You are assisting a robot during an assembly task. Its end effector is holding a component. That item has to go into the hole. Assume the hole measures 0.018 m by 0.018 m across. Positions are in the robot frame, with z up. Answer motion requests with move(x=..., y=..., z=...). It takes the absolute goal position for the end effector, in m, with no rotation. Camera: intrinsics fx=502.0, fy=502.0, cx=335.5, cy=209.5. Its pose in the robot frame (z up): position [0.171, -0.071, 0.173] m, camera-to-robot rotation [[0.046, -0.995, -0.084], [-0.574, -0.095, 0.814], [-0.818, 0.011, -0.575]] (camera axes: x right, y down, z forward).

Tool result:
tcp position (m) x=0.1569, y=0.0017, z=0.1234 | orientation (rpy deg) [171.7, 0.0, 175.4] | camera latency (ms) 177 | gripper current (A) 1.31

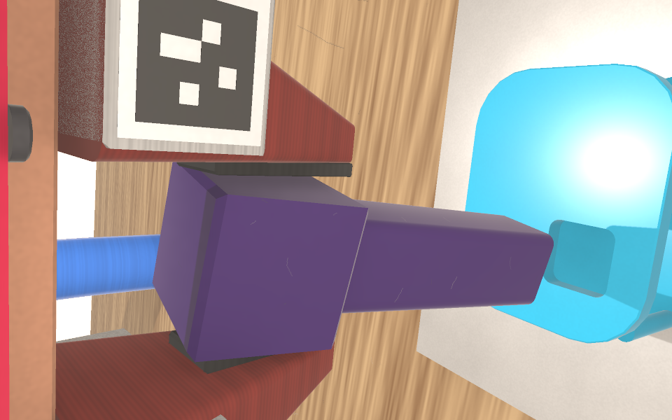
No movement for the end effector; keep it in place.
move(x=0.1569, y=0.0017, z=0.1234)

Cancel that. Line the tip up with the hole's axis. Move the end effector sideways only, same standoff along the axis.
move(x=0.1553, y=0.0020, z=0.1234)

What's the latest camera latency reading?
177 ms
